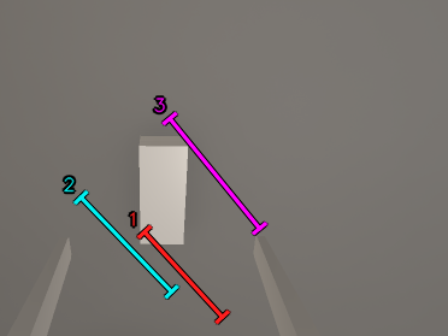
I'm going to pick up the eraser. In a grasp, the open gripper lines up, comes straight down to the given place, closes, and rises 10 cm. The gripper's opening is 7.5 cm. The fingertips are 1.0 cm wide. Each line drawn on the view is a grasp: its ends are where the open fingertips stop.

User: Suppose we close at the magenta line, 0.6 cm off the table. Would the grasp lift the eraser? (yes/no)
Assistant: no
